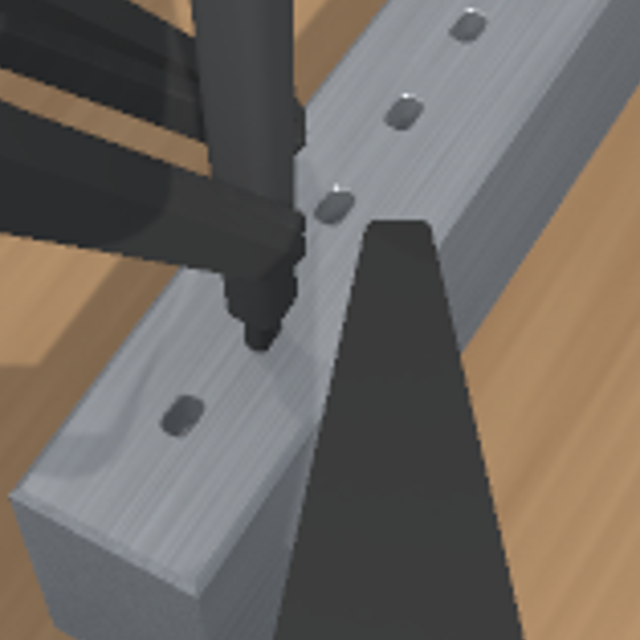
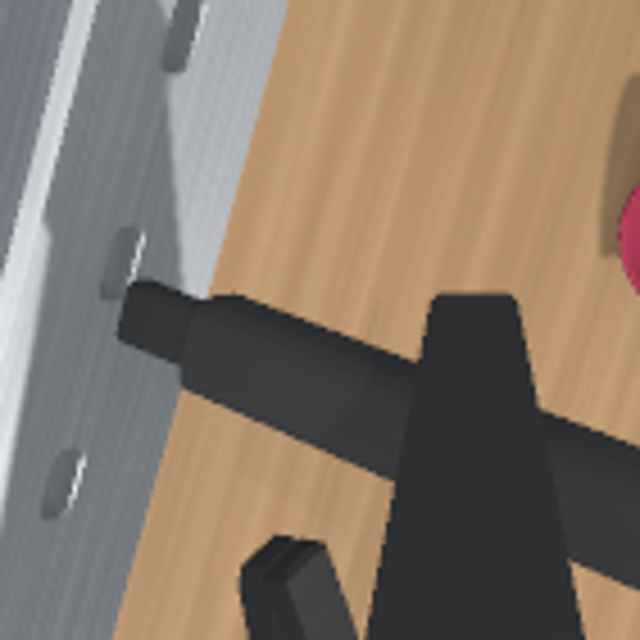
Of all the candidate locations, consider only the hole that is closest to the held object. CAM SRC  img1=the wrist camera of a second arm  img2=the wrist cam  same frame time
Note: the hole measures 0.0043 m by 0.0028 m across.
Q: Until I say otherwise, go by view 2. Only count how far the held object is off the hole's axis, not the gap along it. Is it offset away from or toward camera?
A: Away
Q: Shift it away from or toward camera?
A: Toward
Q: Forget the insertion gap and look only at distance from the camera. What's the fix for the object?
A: Move it toward the camera.
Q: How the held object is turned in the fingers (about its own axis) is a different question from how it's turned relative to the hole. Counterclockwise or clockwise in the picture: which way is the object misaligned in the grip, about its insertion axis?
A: clockwise
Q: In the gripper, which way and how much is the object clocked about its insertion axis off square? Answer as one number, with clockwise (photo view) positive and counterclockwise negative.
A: 30°
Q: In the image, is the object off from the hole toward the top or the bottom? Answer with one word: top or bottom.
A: bottom
